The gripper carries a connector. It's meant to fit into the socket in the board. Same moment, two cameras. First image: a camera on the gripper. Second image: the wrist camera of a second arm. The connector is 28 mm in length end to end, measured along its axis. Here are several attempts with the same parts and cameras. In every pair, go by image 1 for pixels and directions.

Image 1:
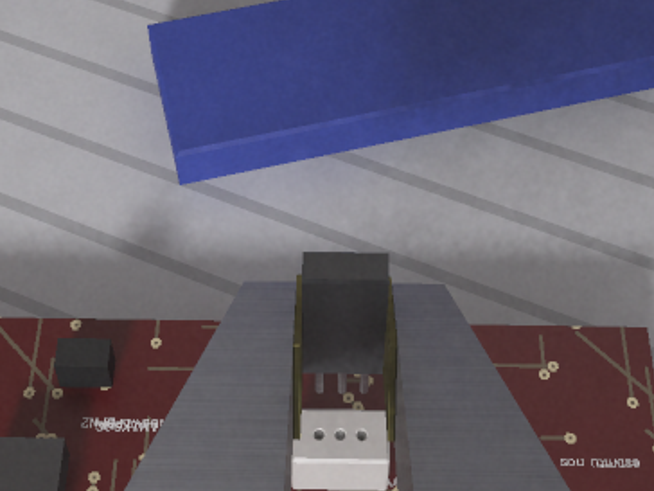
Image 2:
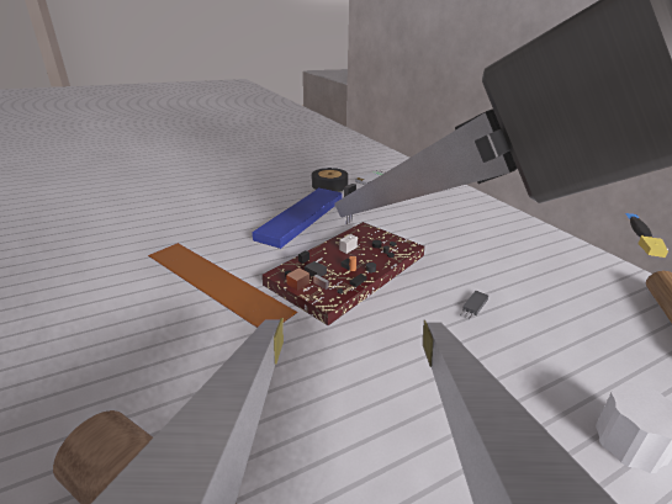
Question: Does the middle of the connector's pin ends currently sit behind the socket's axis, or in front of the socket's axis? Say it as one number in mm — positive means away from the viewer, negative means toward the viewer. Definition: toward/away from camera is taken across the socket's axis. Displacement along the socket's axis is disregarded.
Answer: 0.0
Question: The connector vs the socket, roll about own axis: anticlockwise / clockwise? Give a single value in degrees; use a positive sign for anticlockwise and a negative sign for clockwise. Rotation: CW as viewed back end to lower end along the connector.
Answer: 0
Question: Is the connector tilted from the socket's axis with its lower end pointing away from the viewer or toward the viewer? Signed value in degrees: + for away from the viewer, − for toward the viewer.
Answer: 0
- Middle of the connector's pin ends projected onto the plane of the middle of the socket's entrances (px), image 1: (340, 434)
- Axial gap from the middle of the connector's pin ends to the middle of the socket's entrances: 12.1 mm

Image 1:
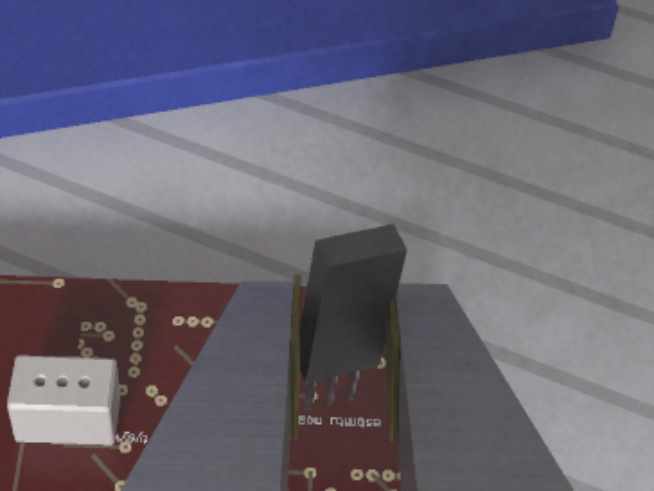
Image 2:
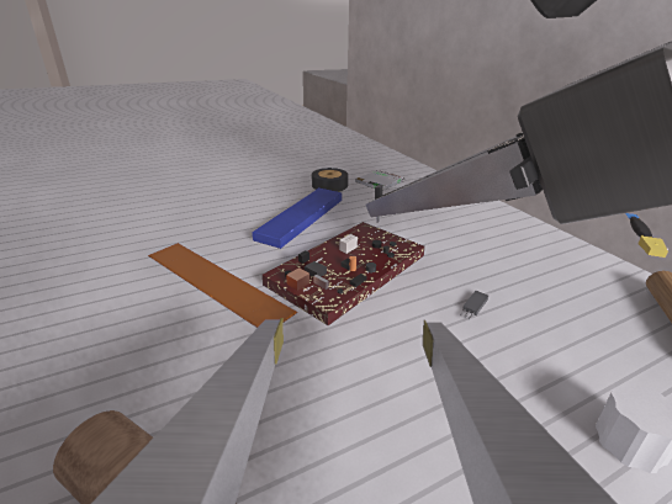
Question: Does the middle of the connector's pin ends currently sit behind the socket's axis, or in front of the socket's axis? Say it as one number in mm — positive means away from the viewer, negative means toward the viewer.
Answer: -6.3
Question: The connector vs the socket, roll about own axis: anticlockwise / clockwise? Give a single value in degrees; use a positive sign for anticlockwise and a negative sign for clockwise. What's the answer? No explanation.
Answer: 20
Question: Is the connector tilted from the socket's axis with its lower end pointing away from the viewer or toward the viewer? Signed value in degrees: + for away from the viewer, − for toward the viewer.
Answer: -6
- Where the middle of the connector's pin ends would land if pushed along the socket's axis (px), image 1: (327, 414)
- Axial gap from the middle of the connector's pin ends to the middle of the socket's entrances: 2.8 mm
